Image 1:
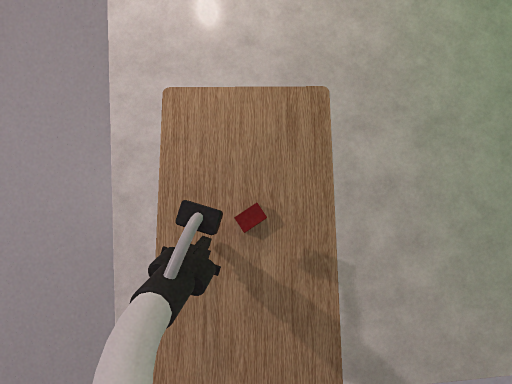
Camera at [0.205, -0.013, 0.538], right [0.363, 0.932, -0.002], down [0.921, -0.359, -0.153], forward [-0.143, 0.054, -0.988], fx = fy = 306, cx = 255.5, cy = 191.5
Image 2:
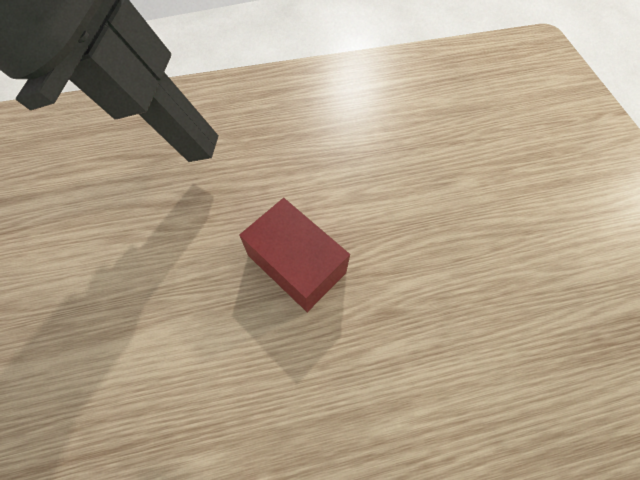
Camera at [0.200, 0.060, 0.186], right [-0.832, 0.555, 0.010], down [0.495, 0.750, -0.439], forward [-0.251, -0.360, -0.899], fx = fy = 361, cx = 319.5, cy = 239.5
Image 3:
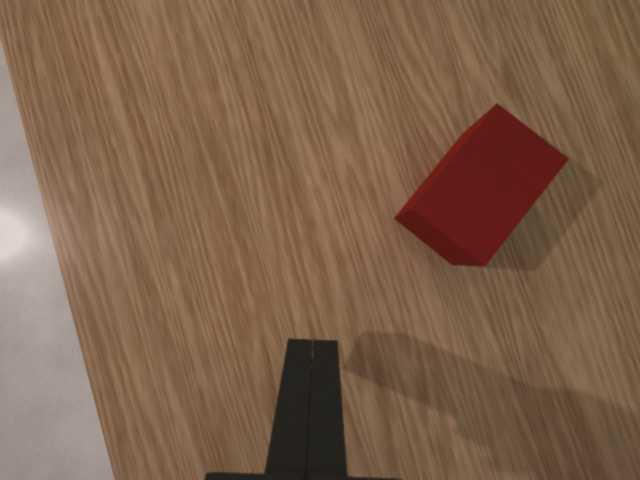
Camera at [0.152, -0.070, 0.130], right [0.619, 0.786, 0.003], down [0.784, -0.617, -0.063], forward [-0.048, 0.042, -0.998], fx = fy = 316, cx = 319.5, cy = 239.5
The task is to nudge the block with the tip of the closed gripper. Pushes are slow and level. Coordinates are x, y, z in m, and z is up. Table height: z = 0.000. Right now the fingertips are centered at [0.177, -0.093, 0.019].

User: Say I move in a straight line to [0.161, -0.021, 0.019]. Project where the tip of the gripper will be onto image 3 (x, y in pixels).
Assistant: [444, 195]

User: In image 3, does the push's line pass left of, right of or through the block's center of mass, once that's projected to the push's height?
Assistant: Left of it

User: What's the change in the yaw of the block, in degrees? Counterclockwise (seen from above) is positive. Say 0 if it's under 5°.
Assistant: -16

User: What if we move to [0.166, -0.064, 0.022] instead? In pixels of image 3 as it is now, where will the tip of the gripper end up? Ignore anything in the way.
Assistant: [359, 283]

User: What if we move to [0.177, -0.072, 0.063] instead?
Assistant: [387, 360]

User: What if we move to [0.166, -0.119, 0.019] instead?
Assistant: [233, 380]
